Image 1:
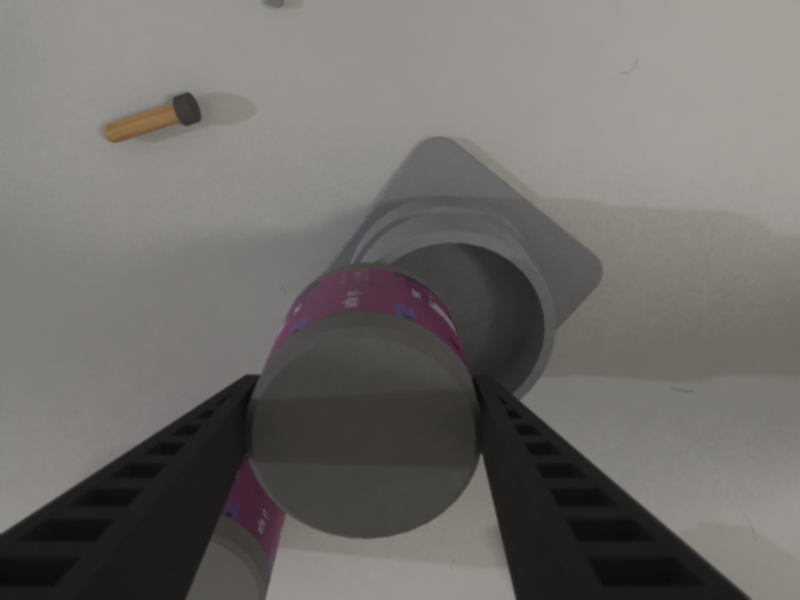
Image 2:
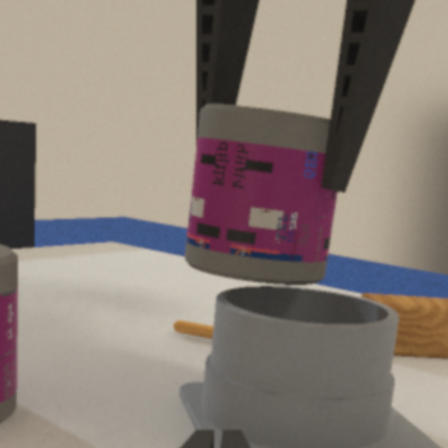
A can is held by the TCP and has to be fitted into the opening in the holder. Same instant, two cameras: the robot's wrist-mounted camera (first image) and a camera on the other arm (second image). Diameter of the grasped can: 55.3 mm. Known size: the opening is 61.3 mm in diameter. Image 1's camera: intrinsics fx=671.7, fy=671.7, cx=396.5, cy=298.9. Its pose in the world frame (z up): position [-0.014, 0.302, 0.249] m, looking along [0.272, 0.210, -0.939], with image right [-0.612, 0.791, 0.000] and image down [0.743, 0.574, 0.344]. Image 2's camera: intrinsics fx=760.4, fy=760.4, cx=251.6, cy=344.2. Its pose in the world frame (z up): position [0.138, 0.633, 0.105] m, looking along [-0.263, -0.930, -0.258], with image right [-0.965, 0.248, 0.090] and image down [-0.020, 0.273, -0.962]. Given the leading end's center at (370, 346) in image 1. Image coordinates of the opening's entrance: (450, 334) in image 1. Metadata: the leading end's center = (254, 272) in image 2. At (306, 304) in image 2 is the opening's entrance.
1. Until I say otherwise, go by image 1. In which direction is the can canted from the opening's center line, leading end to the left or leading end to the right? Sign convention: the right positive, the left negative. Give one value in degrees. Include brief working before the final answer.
Leading end at (370, 346)
50 mm back along its center line: (365, 422)
If it were straight, that would be at (362, 429)
The difference has a component of 3.4 px to the right
At about 4.1 px/mm, that's 3.4 / 4.1 = 0.8 mm
Its tail end leans asin(0.8 / 50) = 1° that way, so its leading end points to the left
=> -1
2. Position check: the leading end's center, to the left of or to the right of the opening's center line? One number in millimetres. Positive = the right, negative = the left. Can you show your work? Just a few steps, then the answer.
Leading end at (370, 346), opening at (450, 334)
Gap along the axis ≈ 7.8 mm
Pushed straight in, it lands at (371, 336)
Its miss has a component of 79.0 px to the left
Scale that way ≈ 3.08 px/mm
Offset = 79.0 / 3.08 = 25.6 mm
=> -25.6
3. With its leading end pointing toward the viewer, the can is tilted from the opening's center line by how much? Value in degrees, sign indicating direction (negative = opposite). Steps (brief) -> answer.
If it were straight, the can would be seen about 24° from end-on
It's seen about 22° from end-on
Its tail end leans 24 - 22 = 2° toward the viewer, so its leading end points away from the viewer
=> -2
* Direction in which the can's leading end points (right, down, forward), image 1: [-0.01, -0.30, 0.95]
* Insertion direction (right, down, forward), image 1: [0.00, -0.34, 0.94]
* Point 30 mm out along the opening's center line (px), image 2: (315, 224)
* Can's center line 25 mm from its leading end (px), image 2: (262, 208)
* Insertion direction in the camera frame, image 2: [-0.09, 0.96, 0.26]
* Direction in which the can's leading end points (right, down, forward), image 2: [-0.13, 0.96, 0.23]
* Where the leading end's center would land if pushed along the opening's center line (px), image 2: (252, 291)
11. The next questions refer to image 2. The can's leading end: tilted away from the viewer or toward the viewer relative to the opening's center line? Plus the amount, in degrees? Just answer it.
2 deg toward
